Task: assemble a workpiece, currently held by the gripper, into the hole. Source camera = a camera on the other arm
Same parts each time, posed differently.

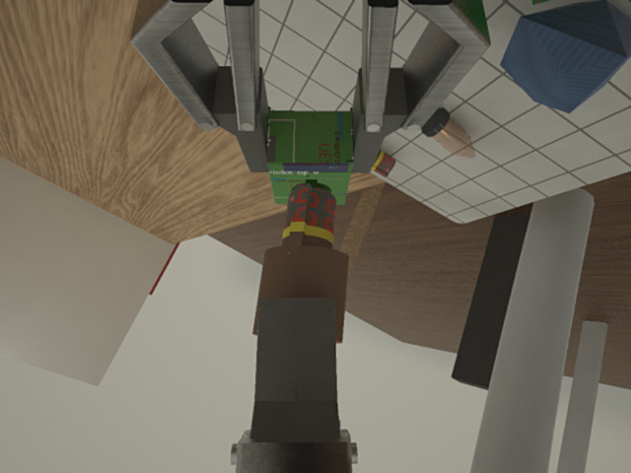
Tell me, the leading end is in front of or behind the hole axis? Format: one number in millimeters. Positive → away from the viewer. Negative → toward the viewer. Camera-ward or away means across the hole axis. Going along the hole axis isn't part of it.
-30.2
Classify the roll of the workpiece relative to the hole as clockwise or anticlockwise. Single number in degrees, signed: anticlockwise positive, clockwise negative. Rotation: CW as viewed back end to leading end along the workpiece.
17.7
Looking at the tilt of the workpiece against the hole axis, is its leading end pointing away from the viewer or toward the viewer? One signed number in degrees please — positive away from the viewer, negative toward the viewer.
0.8
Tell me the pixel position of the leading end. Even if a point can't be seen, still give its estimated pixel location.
(312, 198)
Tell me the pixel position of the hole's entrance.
(311, 191)

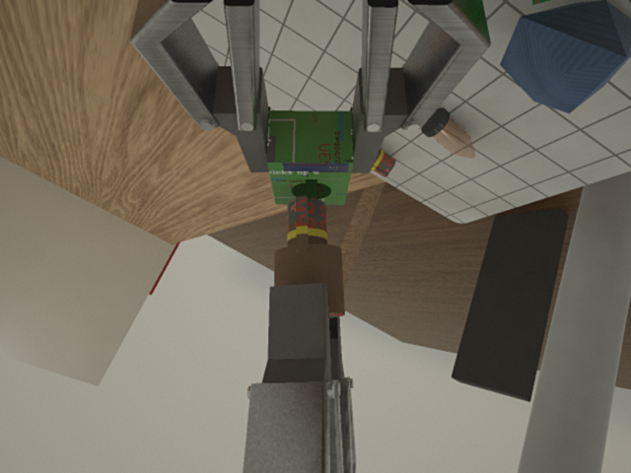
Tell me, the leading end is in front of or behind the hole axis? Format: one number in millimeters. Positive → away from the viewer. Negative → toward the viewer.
5.6
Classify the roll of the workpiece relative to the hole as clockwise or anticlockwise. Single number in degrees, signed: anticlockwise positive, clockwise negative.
12.0
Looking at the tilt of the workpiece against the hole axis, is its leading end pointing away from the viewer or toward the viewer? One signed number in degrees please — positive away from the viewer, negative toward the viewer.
-0.1
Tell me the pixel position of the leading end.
(306, 205)
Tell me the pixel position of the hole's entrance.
(311, 191)

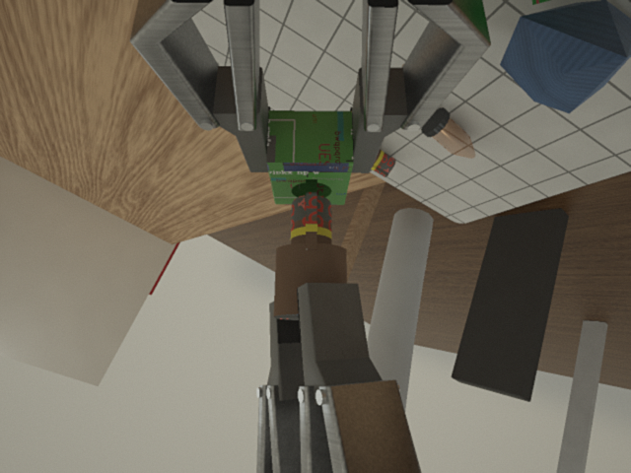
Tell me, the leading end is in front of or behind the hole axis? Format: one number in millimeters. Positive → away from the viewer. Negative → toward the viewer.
0.0
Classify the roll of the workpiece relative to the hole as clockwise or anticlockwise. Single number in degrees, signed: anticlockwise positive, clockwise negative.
0.0
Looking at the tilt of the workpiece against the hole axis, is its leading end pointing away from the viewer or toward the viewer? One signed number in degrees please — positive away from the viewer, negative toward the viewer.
0.0
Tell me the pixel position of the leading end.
(311, 203)
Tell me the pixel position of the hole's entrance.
(311, 191)

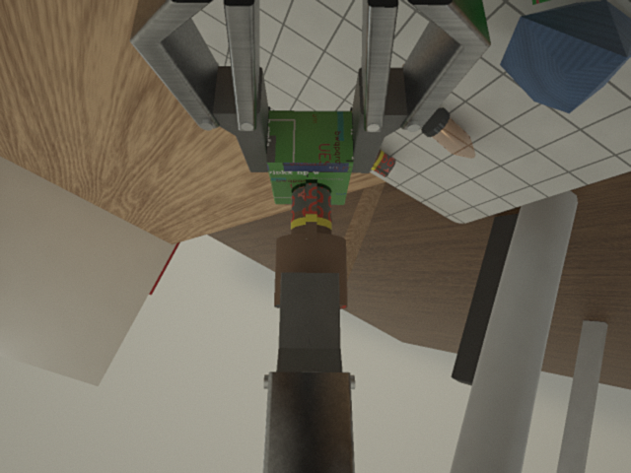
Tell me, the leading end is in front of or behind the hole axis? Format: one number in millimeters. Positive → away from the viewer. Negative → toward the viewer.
0.0
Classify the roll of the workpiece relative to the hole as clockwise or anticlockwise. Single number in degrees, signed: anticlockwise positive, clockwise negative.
0.0
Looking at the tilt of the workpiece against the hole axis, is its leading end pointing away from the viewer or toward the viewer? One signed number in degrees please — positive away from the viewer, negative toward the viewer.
0.0
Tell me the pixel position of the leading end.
(311, 194)
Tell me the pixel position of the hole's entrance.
(311, 191)

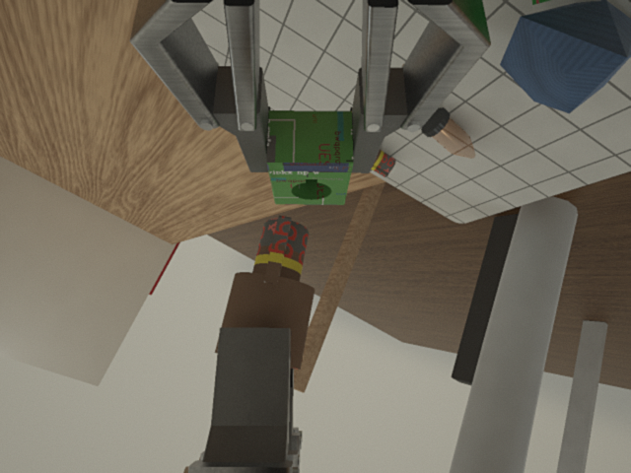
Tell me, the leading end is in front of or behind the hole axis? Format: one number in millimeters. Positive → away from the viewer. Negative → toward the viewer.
-18.1
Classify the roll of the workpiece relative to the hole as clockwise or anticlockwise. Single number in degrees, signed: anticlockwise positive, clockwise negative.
0.0
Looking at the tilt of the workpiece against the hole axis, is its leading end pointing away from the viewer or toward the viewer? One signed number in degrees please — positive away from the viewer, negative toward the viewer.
1.0
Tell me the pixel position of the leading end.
(286, 227)
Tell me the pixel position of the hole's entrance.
(311, 191)
